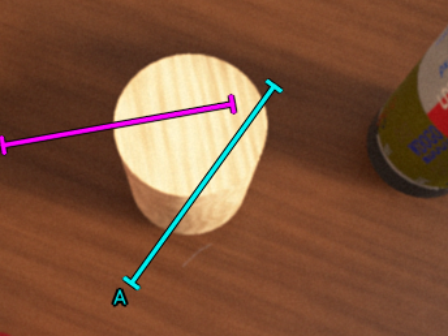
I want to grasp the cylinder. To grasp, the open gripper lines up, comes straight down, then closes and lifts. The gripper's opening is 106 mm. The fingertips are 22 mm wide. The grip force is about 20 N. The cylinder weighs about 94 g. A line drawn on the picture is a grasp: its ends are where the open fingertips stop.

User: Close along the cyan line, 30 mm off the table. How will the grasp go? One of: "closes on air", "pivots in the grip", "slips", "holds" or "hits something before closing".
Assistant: holds
